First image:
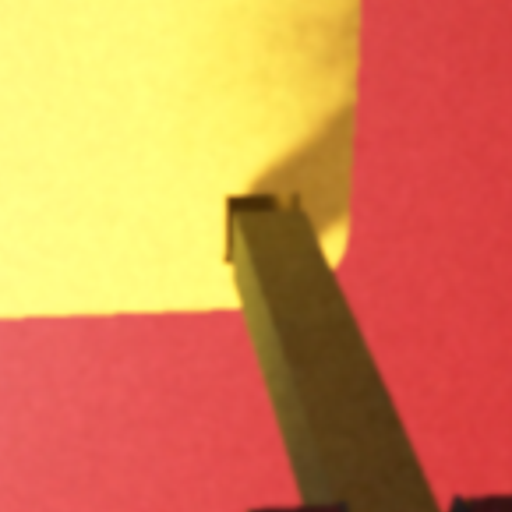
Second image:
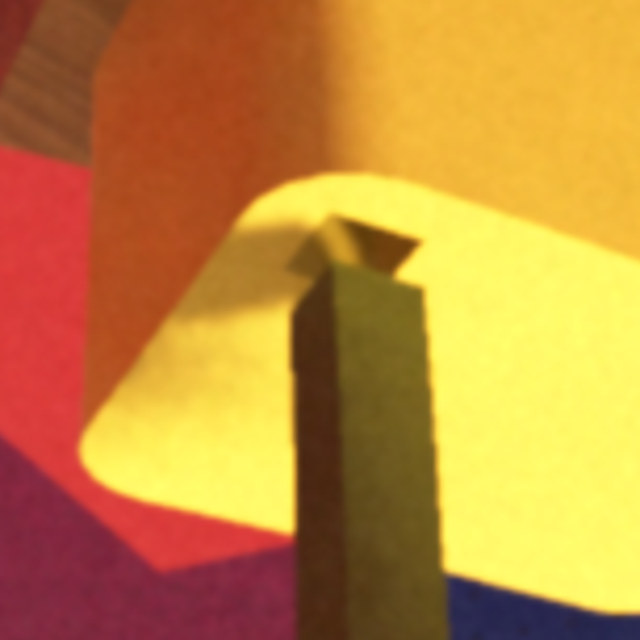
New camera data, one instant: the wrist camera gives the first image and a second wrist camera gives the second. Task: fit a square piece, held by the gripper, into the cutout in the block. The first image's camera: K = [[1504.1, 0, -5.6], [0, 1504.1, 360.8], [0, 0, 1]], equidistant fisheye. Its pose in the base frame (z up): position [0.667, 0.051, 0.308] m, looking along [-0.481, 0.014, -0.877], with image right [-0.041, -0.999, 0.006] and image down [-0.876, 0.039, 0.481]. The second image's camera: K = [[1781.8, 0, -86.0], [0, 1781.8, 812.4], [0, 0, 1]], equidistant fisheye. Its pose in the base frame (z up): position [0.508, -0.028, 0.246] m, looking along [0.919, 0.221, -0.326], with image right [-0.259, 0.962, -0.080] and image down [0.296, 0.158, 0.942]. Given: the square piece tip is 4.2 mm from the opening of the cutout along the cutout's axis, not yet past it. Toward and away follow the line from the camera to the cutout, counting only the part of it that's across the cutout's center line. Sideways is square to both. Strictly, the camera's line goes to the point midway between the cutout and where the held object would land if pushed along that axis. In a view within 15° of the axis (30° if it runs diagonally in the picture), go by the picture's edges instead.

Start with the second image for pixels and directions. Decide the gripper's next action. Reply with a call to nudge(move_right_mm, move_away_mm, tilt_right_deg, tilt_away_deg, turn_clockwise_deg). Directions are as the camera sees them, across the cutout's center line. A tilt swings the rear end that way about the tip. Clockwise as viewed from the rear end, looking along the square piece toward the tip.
nudge(0.0, 0.0, 0, 0, 0)
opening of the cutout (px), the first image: (261,228)
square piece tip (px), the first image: (268,244)
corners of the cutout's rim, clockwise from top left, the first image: (224,194), (300,192), (297,262), (223,264)
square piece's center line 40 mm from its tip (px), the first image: (345,447)
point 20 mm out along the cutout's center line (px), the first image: (295,313)
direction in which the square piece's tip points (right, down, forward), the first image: [0.00, -0.48, 0.88]
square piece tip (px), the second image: (356,299)
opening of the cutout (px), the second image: (353,255)
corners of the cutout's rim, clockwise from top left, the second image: (329,210), (427,240), (376,297), (281,270)
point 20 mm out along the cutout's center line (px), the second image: (364,484)
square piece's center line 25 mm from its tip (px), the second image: (370,603)
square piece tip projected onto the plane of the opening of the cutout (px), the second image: (353,255)
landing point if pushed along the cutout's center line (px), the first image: (261,228)
